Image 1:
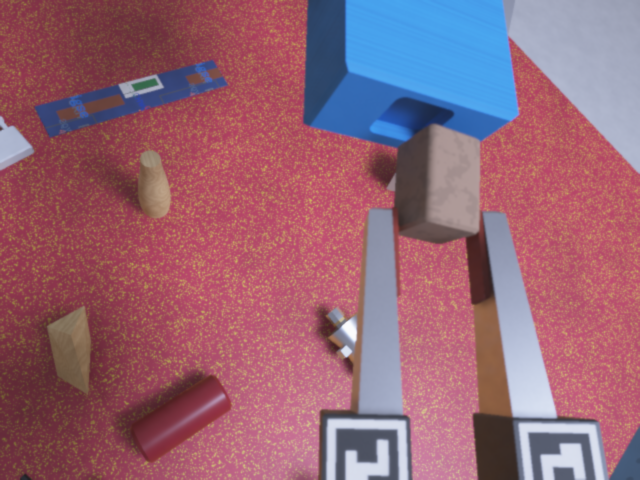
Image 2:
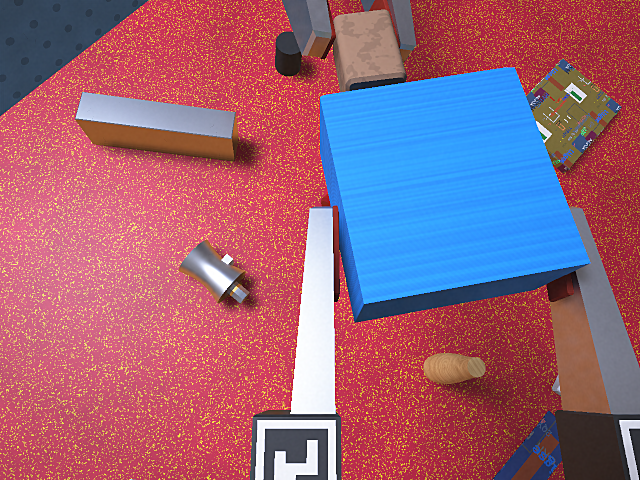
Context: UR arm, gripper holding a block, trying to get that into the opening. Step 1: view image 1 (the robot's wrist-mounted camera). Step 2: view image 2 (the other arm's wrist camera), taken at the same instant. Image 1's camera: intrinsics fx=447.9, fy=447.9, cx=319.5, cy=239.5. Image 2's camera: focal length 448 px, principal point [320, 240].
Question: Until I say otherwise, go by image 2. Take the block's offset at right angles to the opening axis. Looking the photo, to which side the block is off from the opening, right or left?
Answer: Left
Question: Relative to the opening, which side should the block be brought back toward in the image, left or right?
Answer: Right
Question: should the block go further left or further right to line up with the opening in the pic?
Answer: further right
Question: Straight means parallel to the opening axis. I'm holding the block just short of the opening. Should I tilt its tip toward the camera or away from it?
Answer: Away from the camera.
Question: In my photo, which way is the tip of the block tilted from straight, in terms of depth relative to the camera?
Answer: Toward the camera
